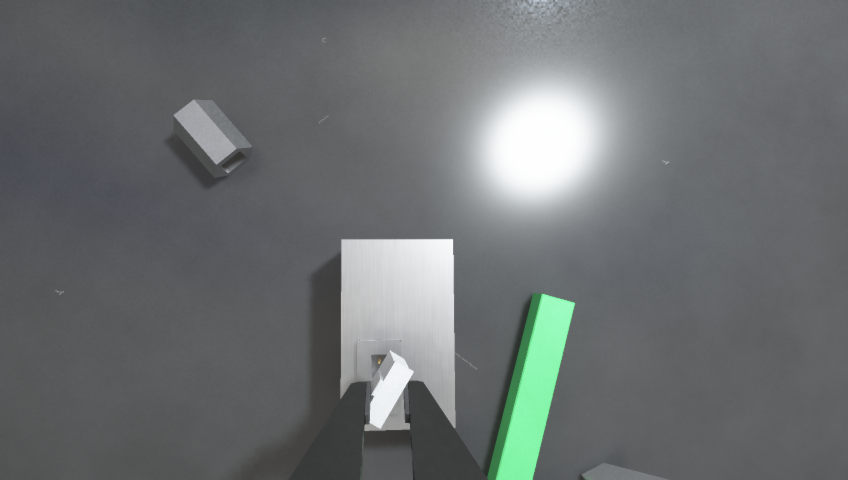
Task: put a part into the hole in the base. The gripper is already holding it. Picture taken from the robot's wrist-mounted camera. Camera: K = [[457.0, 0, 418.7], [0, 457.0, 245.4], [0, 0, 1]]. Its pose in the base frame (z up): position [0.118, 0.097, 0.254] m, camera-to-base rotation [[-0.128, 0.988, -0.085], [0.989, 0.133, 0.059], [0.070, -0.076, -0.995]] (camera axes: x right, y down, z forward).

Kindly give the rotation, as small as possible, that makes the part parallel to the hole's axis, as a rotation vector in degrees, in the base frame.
[3, 0, 0]

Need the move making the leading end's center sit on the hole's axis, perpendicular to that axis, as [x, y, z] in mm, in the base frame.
[6.6, -1.4, 0.0]

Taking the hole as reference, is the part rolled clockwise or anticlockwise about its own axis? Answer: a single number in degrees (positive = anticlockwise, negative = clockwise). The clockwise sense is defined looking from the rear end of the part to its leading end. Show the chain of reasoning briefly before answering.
Across its leading end, its midline runs from x=376, y=372 to x=390, y=380
Matched to the hole, that would run from x=375, y=376 to x=392, y=376
So it's rolled about 32° clockwise
So: -32

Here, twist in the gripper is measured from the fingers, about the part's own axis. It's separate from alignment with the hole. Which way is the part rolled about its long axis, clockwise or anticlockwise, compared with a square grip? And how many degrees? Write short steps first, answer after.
Across its leading end, its midline runs from x=376, y=372 to x=390, y=380
Square in the fingers, that would run from x=375, y=376 to x=392, y=376
So it's rolled about 32° clockwise
So: 32° clockwise

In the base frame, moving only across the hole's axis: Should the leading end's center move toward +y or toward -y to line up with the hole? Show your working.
Move to the right ≈ -2.2 mm, along [-0.13, 0.99, 0.00]
Move toward the bottom of the picture ≈ 6.3 mm, along [0.99, 0.13, 0.00]
y: -2.2 × 0.99 + 6.3 × 0.13 = -1.4 mm
So: -y

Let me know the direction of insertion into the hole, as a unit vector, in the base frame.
[0.00, 0.00, -1.00]

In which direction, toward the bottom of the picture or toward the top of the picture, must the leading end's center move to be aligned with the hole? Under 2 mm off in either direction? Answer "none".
down

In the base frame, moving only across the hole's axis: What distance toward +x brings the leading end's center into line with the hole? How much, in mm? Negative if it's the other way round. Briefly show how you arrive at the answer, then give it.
Move to the right ≈ -2.2 mm, along [-0.13, 0.99, 0.00]
Move toward the bottom of the picture ≈ 6.3 mm, along [0.99, 0.13, 0.00]
x: -2.2 × -0.13 + 6.3 × 0.99 = 6.5 mm
So: 6.5

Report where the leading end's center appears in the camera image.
x=383, y=376

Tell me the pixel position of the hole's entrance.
x=379, y=377

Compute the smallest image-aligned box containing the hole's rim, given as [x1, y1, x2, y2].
[371, 354, 387, 400]

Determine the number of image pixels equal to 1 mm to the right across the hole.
2.2

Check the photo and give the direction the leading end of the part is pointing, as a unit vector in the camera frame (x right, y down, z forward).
[-0.13, 0.07, 0.99]

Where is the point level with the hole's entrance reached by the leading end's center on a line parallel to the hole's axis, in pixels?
x=384, y=363

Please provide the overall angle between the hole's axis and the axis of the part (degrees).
3
